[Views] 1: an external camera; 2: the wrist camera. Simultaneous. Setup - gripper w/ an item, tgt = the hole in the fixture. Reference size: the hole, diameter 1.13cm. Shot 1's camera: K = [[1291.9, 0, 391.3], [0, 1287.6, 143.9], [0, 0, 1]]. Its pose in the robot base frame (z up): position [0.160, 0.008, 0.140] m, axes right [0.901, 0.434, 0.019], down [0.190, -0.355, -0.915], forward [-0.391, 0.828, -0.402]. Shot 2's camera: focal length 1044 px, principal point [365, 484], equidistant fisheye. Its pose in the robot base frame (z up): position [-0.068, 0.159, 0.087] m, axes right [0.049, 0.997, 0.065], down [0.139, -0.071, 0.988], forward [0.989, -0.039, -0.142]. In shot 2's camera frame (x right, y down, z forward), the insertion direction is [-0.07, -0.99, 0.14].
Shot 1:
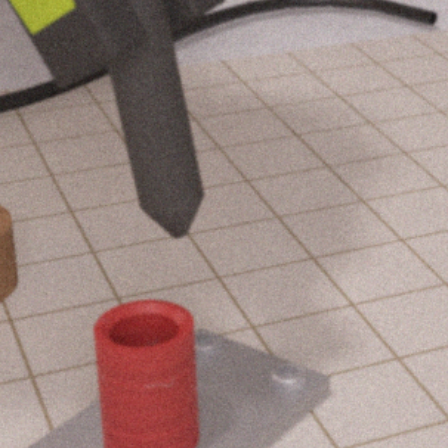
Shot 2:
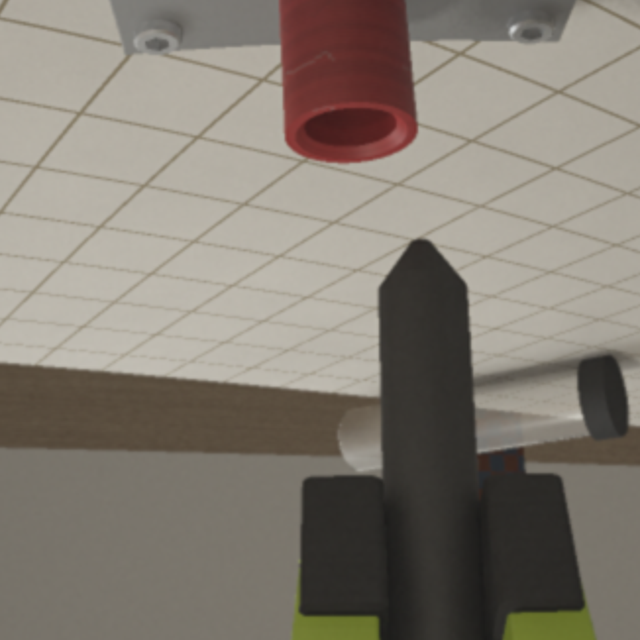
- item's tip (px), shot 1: [179, 234]
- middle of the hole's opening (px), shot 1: [144, 324]
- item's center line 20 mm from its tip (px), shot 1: [155, 122]
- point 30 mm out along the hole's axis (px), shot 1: [132, 158]
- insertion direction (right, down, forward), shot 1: [-0.02, 0.92, 0.40]
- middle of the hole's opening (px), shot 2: [351, 134]
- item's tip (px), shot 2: [420, 243]
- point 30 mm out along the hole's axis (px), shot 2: [367, 371]
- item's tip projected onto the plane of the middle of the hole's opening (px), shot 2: [411, 140]
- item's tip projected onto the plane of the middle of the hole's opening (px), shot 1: [183, 308]

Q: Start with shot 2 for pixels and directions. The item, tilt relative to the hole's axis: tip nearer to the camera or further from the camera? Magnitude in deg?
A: 8° further

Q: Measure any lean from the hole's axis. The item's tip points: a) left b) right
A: b

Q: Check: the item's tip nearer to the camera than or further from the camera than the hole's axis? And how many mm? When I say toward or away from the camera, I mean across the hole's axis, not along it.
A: 2.9 mm further

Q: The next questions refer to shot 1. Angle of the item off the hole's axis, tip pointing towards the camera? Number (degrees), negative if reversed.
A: 3

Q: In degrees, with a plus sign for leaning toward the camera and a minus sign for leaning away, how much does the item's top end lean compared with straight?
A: -3°
